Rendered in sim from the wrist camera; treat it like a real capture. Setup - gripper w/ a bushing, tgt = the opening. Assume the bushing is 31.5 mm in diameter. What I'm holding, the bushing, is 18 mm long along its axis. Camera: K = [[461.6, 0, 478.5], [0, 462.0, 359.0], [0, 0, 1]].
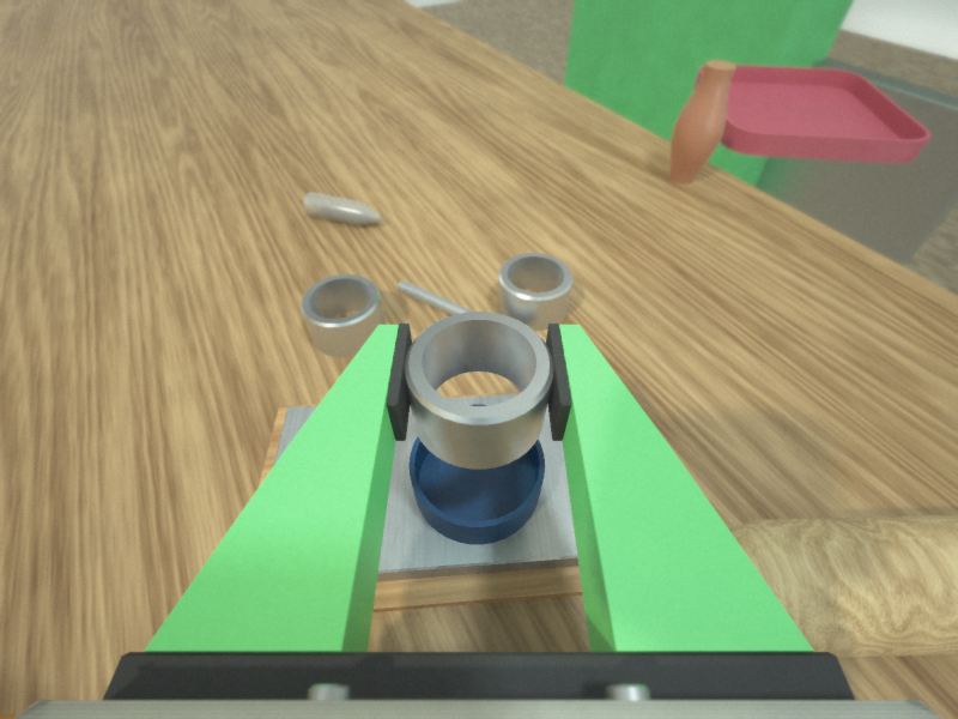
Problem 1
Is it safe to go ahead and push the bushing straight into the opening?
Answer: Yes. It's lined up and straight, so push it straight in.
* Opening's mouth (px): (477, 460)
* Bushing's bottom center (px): (478, 409)
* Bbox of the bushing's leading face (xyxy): [413, 360, 544, 469]
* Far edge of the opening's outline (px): (476, 408)
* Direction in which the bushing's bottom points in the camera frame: [-0.01, 0.66, 0.75]
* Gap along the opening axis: 25.1 mm
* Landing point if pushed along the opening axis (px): (478, 461)
